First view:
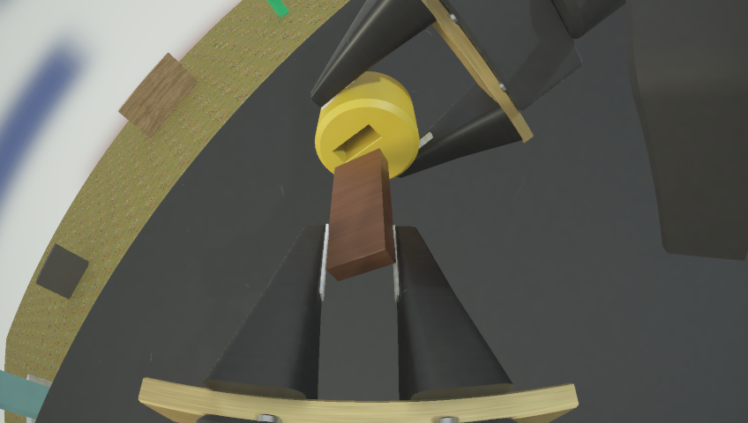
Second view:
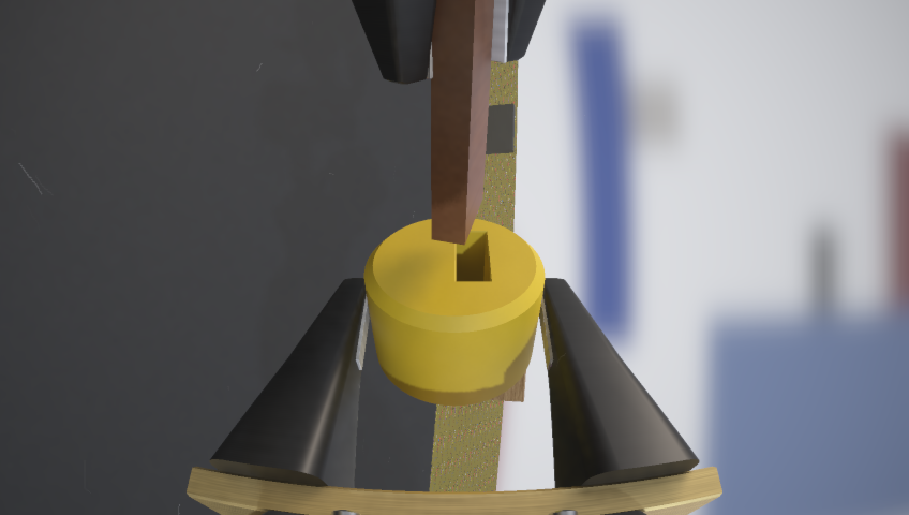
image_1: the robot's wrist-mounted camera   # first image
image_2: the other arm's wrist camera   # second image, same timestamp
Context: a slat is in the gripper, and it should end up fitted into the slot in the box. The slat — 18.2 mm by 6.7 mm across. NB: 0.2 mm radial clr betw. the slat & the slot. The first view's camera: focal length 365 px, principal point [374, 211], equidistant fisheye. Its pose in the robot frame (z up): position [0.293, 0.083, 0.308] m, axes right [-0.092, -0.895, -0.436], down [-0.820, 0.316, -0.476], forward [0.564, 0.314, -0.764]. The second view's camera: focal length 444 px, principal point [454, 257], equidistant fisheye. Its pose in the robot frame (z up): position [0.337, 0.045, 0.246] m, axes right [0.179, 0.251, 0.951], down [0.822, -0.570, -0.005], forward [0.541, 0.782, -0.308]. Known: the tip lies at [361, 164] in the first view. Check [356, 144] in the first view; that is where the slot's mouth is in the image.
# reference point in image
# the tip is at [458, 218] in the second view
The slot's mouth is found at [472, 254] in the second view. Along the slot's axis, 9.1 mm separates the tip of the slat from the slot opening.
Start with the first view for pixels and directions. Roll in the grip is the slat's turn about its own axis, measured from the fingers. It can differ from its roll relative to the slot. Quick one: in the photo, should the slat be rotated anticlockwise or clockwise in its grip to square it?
It should be rotated clockwise in its grip.
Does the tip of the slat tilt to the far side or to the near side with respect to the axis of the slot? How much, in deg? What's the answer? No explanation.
2 degrees to the far side
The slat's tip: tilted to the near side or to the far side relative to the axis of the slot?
far side
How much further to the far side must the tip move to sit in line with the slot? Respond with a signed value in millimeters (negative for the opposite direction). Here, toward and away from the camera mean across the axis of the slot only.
-2
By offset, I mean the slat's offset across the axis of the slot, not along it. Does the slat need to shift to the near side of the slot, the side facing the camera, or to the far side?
near
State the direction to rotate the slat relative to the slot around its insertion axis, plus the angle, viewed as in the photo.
counterclockwise, 14°
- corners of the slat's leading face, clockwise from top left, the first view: [334, 167], [379, 147], [387, 161], [344, 179]
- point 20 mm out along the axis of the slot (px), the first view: [355, 178]
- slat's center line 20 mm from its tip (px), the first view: [360, 201]
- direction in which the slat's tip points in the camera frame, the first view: [-0.02, -0.69, 0.72]
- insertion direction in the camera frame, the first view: [-0.01, -0.72, 0.70]
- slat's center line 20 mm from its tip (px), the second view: [461, 130]
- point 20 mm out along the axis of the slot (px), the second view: [474, 172]
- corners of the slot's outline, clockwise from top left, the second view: [456, 231], [485, 231], [490, 280], [455, 280]
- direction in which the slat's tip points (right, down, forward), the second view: [-0.02, 0.79, 0.62]
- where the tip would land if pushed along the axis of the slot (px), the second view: [458, 253]
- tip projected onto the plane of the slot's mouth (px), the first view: [361, 149]
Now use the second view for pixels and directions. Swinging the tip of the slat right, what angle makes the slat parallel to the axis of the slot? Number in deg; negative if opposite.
1
